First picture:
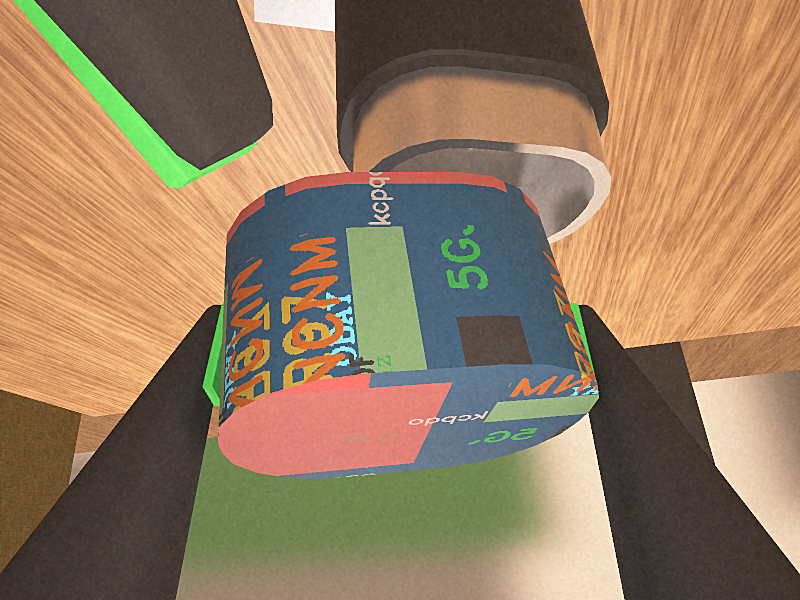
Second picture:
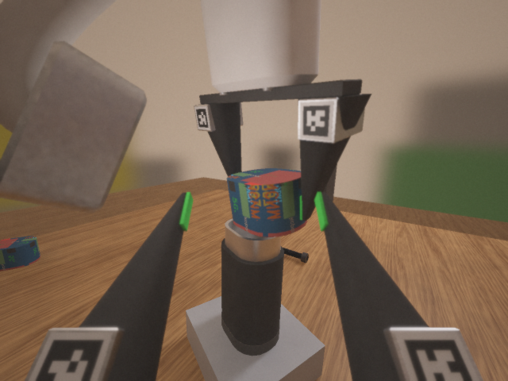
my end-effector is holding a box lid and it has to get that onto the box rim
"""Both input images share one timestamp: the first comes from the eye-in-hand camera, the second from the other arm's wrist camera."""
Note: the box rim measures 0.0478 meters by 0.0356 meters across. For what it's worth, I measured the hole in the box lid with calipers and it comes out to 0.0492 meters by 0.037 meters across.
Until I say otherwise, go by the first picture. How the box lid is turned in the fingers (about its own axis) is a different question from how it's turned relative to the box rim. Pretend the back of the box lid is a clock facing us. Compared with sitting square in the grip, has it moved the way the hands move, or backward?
It has moved the way the hands move, 7°.
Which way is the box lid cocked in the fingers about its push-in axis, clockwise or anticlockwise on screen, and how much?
clockwise, 7°
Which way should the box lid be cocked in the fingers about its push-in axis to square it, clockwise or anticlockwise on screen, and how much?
anticlockwise, 7°
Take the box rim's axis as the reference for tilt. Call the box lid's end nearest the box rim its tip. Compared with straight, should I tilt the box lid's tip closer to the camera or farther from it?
Closer to the camera.
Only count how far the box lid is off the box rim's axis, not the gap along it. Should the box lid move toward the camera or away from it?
away
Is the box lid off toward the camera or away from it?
toward
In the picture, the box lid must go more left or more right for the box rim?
More right
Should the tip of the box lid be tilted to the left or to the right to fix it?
The tip should be tilted to the right.
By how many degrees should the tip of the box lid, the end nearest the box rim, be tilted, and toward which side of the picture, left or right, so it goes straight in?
5° to the right
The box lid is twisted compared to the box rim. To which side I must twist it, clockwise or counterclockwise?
Clockwise
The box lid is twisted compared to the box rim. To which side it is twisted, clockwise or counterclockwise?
Counterclockwise
